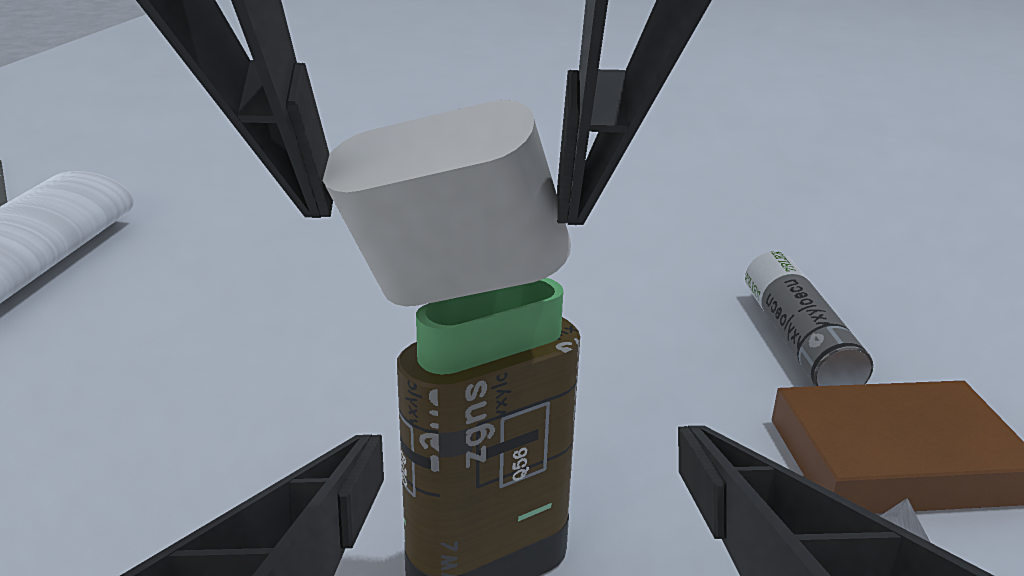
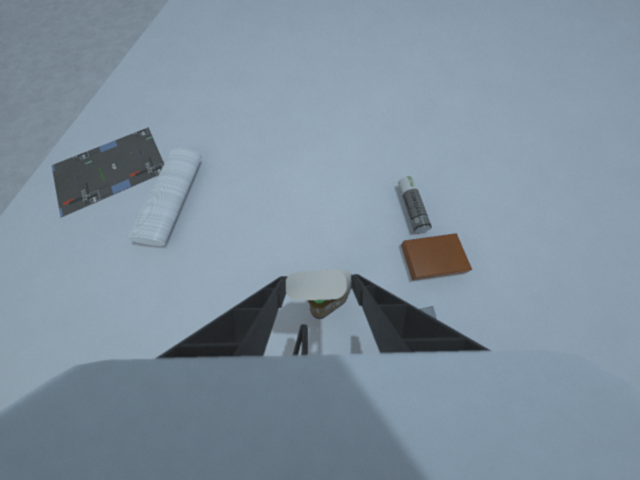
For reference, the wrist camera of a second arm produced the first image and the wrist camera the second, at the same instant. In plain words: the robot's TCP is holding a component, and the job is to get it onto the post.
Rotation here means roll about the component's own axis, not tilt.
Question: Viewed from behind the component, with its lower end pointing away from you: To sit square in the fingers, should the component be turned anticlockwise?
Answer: no
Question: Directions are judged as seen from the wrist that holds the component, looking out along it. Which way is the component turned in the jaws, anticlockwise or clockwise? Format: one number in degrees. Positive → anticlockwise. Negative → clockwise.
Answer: +3
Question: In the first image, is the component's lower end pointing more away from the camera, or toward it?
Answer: away
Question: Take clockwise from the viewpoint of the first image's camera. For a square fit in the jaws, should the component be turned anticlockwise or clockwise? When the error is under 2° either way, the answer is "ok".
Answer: clockwise
